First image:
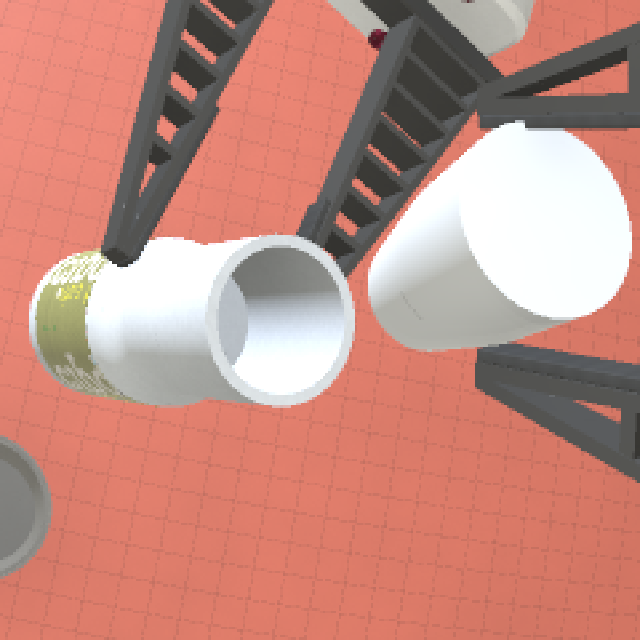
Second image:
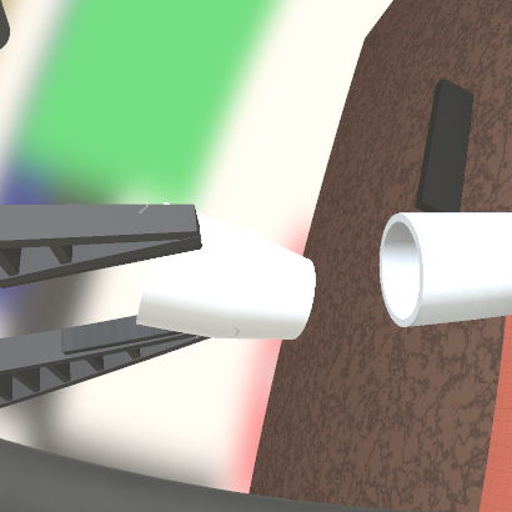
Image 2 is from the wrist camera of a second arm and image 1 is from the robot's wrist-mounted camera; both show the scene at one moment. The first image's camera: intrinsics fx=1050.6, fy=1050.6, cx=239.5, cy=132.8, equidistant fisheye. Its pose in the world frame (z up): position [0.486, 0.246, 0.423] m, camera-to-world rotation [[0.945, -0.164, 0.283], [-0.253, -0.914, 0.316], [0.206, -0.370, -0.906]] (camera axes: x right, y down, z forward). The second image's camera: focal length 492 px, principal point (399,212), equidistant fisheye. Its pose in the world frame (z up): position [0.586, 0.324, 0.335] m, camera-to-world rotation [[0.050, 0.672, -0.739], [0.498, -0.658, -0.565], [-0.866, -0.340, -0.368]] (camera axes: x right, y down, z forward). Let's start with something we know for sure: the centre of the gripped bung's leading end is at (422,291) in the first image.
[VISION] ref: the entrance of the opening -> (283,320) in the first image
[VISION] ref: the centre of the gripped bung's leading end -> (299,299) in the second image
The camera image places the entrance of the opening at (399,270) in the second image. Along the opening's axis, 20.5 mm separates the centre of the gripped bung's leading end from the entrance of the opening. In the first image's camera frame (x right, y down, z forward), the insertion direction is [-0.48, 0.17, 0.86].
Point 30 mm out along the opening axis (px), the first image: (435,314)
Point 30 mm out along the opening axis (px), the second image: (239,276)
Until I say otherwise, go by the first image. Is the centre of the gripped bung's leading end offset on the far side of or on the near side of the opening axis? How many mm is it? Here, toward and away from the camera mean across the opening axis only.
Far side, 6.1 mm
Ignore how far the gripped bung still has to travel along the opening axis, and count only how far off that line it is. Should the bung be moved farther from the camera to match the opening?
No
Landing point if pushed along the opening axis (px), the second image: (411,292)
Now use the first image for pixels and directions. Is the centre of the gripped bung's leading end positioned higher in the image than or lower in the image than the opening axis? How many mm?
Higher, 2.6 mm
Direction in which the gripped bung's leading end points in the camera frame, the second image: [0.85, 0.27, 0.45]
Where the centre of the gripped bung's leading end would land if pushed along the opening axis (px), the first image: (323,298)
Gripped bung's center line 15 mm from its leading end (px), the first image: (491,252)
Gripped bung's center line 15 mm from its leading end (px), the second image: (212,278)
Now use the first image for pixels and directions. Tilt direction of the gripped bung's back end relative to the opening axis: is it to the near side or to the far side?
Near side
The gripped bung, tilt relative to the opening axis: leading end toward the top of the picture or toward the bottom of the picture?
Down
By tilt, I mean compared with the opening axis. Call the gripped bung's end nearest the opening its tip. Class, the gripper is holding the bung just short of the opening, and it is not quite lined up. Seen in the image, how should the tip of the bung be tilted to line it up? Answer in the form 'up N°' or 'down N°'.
up 13°
